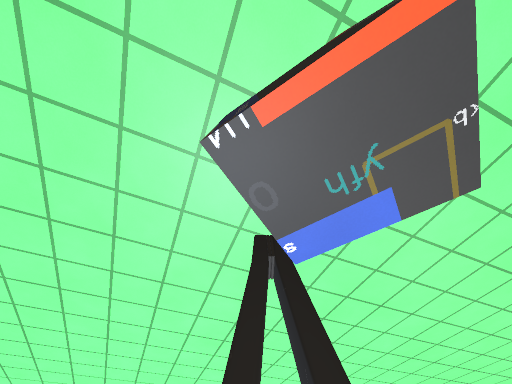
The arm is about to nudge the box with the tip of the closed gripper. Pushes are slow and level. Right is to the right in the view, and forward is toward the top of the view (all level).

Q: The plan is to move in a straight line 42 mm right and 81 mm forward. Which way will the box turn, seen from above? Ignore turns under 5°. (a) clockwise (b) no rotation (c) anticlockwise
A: c

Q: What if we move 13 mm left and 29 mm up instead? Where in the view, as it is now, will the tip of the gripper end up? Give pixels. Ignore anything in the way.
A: (251, 281)

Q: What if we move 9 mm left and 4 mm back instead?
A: (256, 250)

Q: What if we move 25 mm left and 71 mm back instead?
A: (239, 301)
